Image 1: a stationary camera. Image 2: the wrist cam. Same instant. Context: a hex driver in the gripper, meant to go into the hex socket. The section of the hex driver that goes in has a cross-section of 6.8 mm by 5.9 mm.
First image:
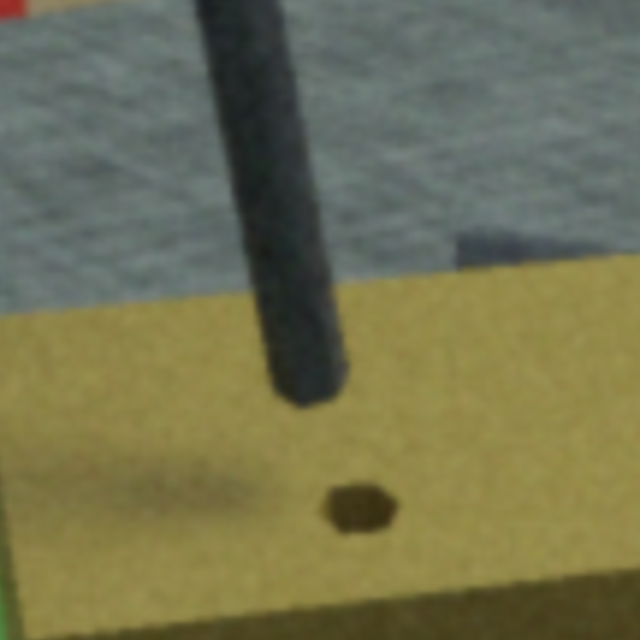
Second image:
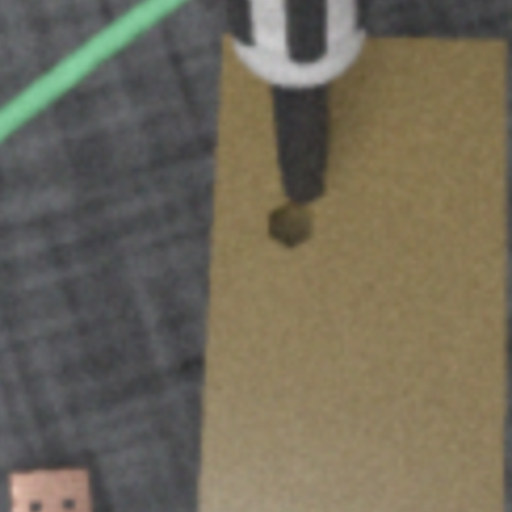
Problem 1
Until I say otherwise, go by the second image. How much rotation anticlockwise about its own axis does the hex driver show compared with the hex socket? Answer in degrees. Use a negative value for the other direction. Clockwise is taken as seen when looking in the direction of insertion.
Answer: +3
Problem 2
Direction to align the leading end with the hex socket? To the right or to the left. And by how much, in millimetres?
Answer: 2 mm left
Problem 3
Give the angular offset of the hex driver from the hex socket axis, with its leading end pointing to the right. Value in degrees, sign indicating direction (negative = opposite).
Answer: 0
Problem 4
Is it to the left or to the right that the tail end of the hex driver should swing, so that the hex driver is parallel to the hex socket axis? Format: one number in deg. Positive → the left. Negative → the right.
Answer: 0
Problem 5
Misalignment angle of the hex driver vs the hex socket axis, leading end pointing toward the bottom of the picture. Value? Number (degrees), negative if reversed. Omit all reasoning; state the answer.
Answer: +9
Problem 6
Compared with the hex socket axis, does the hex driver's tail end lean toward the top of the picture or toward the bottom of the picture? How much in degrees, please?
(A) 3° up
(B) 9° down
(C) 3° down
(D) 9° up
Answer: D
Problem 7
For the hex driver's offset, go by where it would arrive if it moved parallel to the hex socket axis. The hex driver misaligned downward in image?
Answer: No
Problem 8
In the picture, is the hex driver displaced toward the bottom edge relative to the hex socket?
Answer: No
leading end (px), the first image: [312, 387]
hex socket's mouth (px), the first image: [358, 508]
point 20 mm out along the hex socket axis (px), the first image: [363, 326]
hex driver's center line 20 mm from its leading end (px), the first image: [276, 202]
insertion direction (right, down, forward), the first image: [-0.08, 0.82, 0.56]
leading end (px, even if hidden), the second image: [303, 185]
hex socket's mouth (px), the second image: [291, 224]
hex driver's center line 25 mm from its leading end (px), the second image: [301, 119]
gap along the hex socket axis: 12 mm
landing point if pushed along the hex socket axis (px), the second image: [305, 199]
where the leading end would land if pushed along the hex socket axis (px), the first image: [310, 498]
